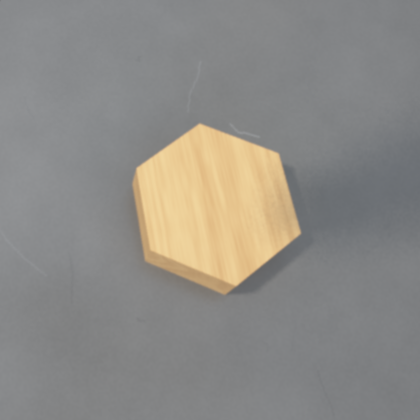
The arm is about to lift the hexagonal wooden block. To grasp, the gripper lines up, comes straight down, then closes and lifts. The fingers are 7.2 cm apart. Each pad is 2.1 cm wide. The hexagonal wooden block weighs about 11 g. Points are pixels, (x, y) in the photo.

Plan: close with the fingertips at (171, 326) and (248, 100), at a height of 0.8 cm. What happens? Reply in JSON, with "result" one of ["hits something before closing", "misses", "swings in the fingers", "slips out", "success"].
{"result": "success"}
